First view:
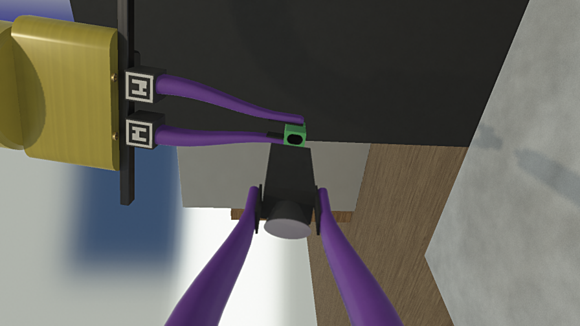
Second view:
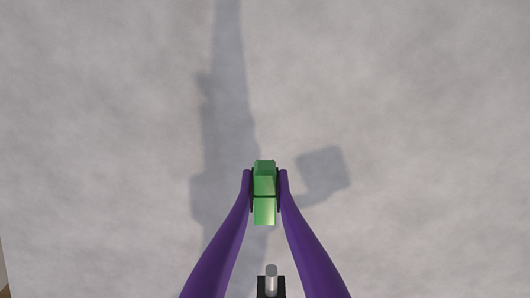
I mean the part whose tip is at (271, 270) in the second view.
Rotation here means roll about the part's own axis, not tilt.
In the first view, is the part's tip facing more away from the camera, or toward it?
away

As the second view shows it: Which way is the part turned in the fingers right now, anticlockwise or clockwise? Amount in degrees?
anticlockwise, 7°

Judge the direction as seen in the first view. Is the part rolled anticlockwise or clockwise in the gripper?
clockwise
